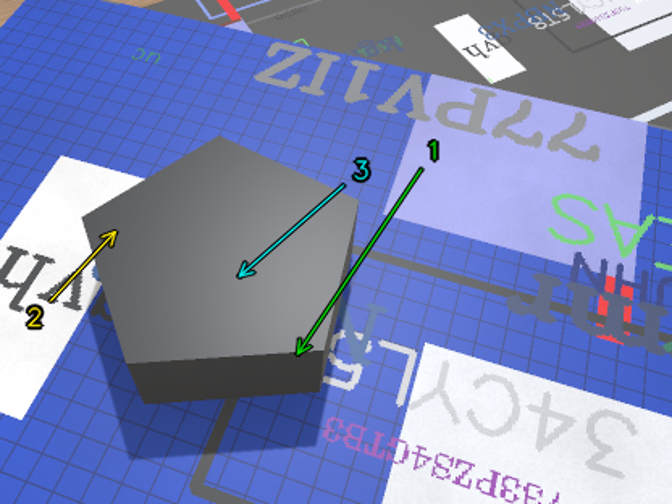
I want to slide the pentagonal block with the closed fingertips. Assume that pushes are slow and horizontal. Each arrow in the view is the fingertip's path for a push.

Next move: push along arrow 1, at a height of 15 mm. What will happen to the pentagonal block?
It slides, and turns clockwise by about 15° (seen from above).
